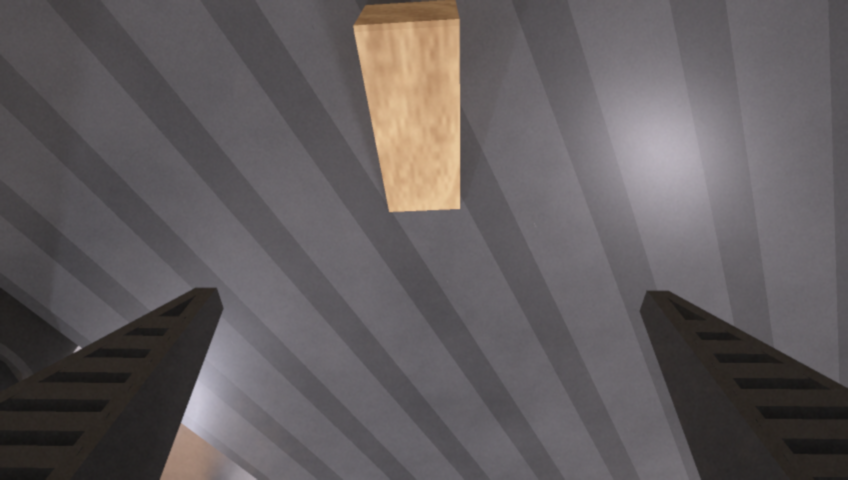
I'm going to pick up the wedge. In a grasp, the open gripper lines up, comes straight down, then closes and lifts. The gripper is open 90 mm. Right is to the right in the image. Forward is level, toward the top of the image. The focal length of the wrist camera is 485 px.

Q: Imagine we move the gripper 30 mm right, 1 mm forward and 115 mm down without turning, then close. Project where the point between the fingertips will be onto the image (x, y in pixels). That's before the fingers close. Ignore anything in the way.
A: (504, 103)

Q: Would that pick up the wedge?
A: No.
